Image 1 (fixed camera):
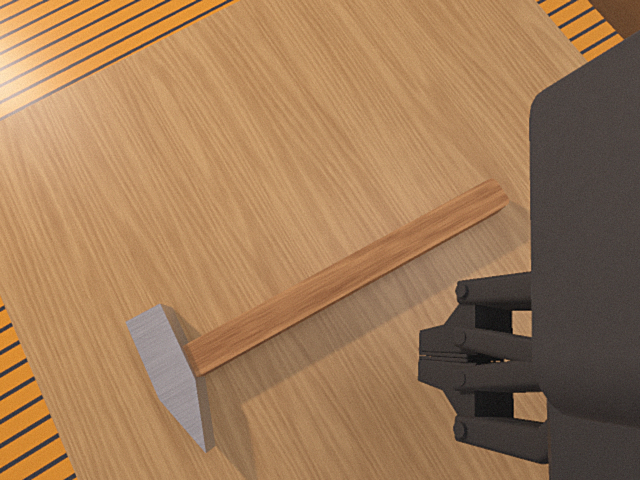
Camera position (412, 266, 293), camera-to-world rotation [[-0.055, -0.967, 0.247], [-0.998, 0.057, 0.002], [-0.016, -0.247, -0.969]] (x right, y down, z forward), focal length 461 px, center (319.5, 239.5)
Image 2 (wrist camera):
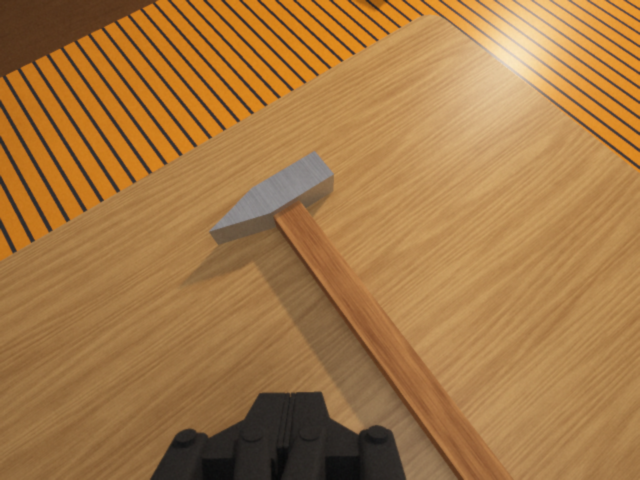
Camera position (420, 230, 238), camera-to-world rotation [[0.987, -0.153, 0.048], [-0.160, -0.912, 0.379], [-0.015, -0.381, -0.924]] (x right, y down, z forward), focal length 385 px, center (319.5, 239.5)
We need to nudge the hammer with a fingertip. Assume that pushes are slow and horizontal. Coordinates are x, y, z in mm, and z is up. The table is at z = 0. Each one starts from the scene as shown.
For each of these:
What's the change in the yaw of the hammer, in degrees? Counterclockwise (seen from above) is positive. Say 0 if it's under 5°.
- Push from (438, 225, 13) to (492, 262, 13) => 25
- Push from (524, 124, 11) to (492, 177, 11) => 0
